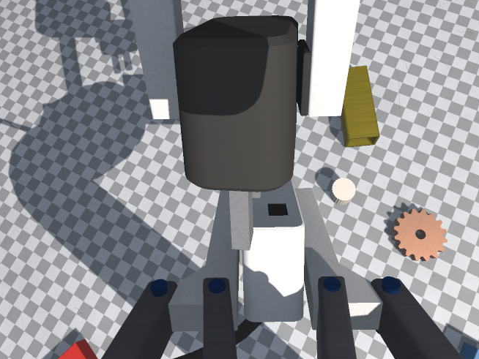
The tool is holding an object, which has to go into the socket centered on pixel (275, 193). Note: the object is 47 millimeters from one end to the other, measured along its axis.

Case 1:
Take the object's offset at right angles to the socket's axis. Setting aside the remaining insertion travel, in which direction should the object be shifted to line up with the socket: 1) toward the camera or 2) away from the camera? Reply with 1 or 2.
2

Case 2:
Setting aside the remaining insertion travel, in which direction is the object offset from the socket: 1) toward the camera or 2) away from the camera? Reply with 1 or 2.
1

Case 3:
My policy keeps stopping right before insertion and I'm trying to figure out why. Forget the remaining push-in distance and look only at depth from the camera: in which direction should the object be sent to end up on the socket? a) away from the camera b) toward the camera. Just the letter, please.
a

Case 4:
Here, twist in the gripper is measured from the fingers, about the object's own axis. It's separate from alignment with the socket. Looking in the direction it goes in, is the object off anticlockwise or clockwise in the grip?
clockwise

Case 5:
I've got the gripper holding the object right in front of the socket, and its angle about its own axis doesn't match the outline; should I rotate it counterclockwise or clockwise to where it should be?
Rotate it 8° counterclockwise.

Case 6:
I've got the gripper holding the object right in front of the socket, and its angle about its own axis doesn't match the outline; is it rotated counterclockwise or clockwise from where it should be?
It's rotated 8° clockwise from where it should be.

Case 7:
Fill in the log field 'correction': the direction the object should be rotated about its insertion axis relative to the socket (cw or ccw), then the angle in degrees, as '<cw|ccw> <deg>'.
ccw 8

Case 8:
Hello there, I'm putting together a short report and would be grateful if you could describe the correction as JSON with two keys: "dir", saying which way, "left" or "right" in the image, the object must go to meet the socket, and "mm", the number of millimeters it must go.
{"dir": "right", "mm": 7.2}

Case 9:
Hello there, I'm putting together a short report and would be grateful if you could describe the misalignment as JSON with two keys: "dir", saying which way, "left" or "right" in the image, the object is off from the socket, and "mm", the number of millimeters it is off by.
{"dir": "left", "mm": 7.2}

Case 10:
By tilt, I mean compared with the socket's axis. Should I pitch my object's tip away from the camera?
No.

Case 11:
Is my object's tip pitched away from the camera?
Yes.
